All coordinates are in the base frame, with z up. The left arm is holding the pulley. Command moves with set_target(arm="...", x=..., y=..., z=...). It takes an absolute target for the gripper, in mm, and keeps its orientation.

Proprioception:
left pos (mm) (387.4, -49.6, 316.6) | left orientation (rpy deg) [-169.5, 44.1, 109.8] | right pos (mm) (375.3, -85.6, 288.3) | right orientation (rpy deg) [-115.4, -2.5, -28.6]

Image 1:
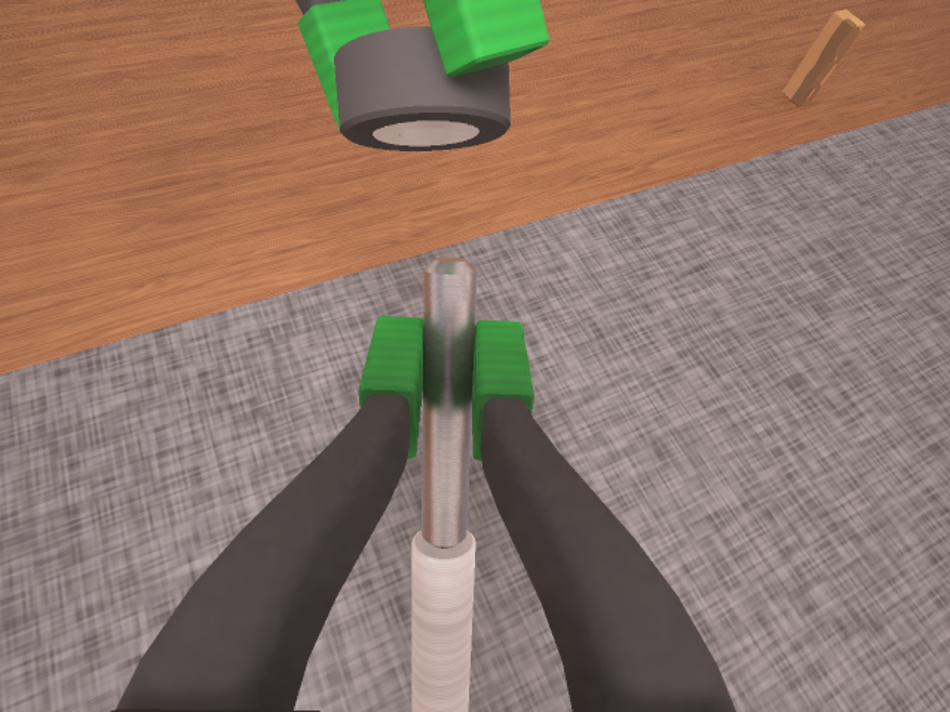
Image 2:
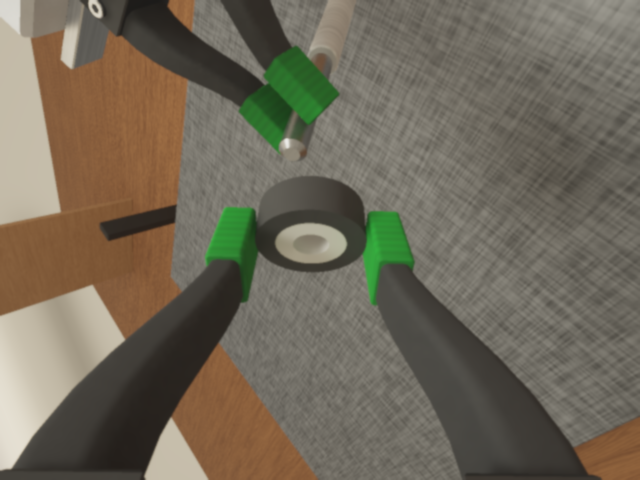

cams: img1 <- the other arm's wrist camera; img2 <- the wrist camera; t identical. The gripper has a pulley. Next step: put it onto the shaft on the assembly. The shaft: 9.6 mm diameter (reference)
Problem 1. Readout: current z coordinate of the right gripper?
288.3

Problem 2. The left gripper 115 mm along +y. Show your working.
Now at (387.4, -49.6, 316.6)
Move by (0.0, 115.0, 0.0)
x: 387.4 + 0.0 = 387.4
y: -49.6 + 115.0 = 65.4
z: 316.6 + 0.0 = 316.6
=> set_target(arm="left", x=387.4, y=65.4, z=316.6)
